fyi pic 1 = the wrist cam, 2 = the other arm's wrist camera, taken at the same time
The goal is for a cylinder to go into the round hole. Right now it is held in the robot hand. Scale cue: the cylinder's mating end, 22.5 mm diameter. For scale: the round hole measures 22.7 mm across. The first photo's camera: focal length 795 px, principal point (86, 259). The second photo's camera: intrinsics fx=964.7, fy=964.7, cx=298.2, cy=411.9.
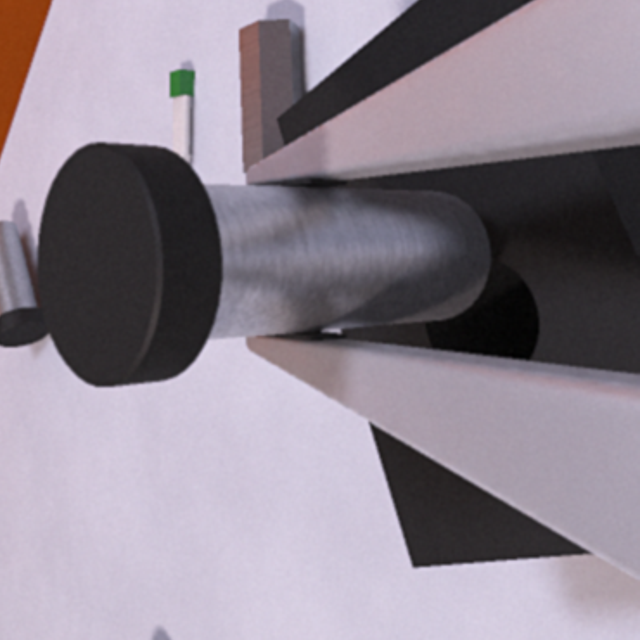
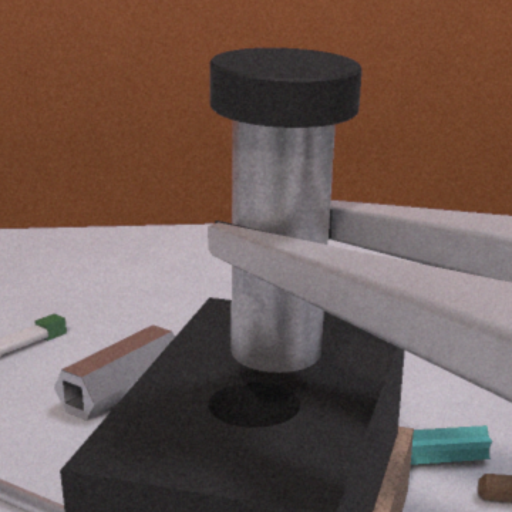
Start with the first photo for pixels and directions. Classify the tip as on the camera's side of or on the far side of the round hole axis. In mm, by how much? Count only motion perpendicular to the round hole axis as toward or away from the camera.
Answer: 1.5 mm to the far side

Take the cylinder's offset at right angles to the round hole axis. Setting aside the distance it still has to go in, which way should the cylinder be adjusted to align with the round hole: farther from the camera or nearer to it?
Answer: Nearer

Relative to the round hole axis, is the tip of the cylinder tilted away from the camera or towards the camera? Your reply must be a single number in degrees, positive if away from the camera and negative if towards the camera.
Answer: +2

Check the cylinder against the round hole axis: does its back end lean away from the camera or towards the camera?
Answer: towards
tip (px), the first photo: (430, 255)
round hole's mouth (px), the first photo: (478, 320)
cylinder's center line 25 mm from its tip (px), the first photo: (327, 258)
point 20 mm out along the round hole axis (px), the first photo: (399, 325)
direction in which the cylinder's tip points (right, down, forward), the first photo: [0.87, -0.02, 0.49]
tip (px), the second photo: (276, 350)
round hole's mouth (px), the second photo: (254, 404)
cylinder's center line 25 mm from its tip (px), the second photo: (279, 256)
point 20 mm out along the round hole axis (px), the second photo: (254, 329)
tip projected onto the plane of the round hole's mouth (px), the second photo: (275, 384)
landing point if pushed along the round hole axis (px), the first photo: (466, 255)
